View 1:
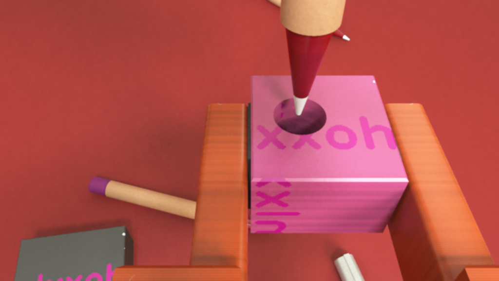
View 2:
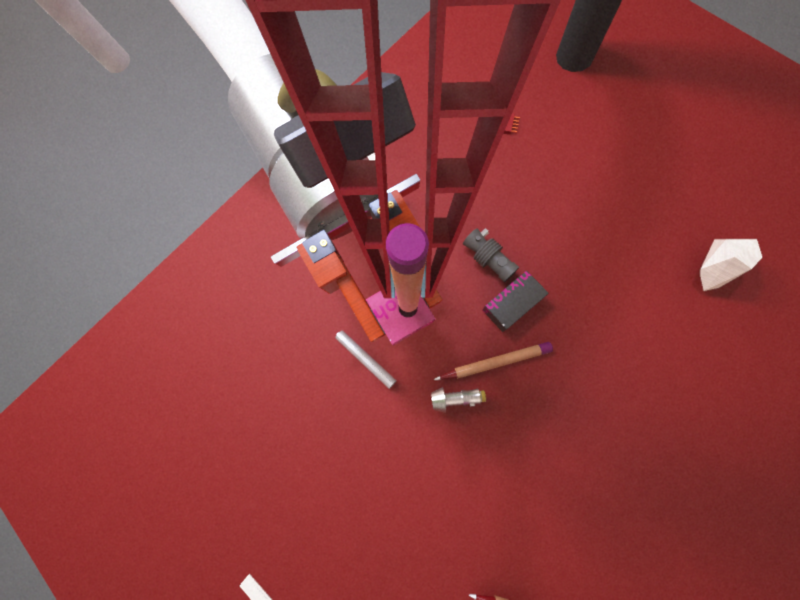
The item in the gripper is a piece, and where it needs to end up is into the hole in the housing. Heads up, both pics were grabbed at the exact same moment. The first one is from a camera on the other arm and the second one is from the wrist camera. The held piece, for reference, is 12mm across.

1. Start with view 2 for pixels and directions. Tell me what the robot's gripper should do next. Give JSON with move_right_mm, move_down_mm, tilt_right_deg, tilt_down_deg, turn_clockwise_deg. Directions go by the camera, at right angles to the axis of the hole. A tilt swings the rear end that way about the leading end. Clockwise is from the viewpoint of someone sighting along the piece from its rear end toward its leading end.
{"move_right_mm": -0.4, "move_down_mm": 0.2, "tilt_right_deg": 0, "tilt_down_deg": 0, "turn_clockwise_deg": 0}
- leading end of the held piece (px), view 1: (298, 113)
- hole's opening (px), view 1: (299, 115)
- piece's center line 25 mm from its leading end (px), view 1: (310, 21)
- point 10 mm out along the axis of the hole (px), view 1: (304, 83)
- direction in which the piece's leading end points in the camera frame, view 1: [0.00, 0.67, 0.74]
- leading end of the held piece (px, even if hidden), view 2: (408, 307)
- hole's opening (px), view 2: (408, 307)
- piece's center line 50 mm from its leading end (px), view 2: (408, 295)
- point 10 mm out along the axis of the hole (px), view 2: (407, 305)
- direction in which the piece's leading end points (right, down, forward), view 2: [0.02, 0.11, 0.99]
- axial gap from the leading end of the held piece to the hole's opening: 0.6 mm
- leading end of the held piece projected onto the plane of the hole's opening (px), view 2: (408, 307)
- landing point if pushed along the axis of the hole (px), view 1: (298, 115)
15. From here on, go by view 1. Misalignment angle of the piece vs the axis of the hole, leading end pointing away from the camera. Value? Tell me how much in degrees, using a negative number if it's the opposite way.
0
